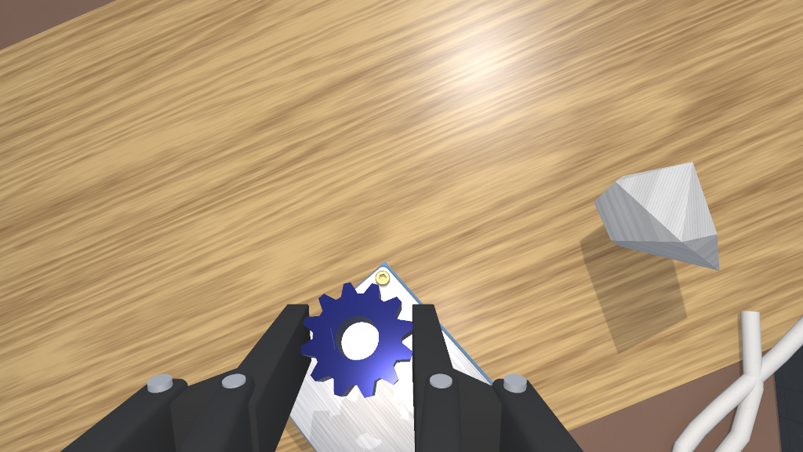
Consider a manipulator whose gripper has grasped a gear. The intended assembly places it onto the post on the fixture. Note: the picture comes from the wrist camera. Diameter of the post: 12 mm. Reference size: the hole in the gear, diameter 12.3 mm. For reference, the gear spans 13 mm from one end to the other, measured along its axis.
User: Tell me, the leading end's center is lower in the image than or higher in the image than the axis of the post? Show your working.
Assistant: Leading end at [361, 342], post at [375, 339]
Gap along the axis ≈ 4.1 mm
Pushed straight on, it lands at [362, 342]
Its miss has a component of 3.0 px toward the bottom of the picture
Scale that way ≈ 3.19 px/mm
Offset = 3.0 / 3.19 = 0.9 mm
Final answer: Lower
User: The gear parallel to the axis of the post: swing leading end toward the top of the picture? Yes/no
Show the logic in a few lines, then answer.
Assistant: Leading end at [361, 342]
10 mm back along its center line: [358, 338]
If it were straight, that would be at [359, 340]
The difference has a component of 1.3 px toward the top of the picture
At about 3.51 px/mm, that's 1.3 / 3.51 = 0.4 mm
Its rear end leans asin(0.4 / 10) = 2° that way, so its leading end points toward the bottom of the picture
Final answer: Yes
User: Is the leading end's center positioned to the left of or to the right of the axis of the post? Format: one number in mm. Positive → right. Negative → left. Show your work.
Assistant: Leading end at [361, 342], post at [375, 339]
Gap along the axis ≈ 4.1 mm
Pushed straight on, it lands at [362, 342]
Its miss has a component of 12.9 px left
Scale that way ≈ 3.11 px/mm
Offset = 12.9 / 3.11 = 4.1 mm
Final answer: -4.1
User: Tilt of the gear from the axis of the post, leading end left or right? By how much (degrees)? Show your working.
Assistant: Leading end at [361, 342]
10 mm back along its center line: [358, 338]
If it were straight, that would be at [359, 340]
The difference has a component of 0.9 px left
At about 3.43 px/mm, that's 0.9 / 3.43 = 0.3 mm
Its rear end leans asin(0.3 / 10) = 2° that way, so its leading end points right
Final answer: Right, 2°
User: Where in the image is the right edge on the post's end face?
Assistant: [393, 339]
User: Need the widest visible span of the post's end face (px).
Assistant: 38 px
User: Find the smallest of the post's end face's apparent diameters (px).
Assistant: 37 px
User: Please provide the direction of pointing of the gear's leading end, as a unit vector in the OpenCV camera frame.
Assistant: [0.00, 0.33, 0.94]
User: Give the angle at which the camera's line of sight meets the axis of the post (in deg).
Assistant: 4°
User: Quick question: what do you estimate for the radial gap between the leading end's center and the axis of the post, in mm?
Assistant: 4.2 mm
